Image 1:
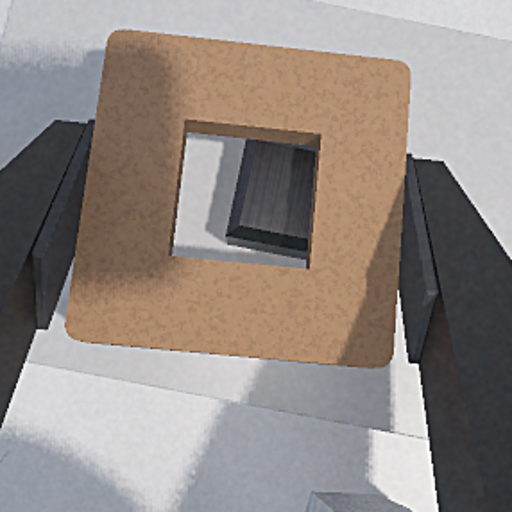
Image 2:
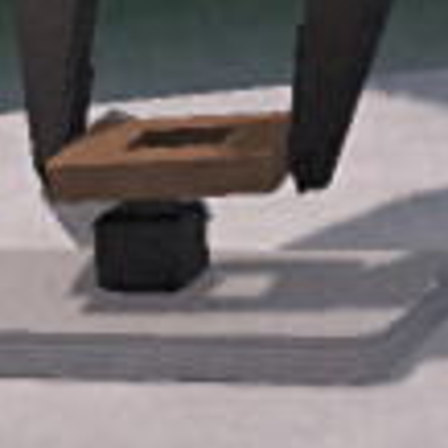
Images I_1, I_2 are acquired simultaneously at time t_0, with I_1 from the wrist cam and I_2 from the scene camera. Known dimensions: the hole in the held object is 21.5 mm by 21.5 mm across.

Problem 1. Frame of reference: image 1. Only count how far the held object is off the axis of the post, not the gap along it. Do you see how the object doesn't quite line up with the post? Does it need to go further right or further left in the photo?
It needs to go further right.
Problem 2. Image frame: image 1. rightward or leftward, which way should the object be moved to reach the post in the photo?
rightward
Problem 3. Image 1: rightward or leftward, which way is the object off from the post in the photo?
leftward
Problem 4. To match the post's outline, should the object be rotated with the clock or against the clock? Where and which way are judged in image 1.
with
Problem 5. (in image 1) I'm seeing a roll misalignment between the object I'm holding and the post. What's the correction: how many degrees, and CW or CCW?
6° CW
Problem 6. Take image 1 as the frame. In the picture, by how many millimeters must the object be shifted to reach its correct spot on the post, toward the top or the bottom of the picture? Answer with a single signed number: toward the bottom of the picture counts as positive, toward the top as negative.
-3.1 mm
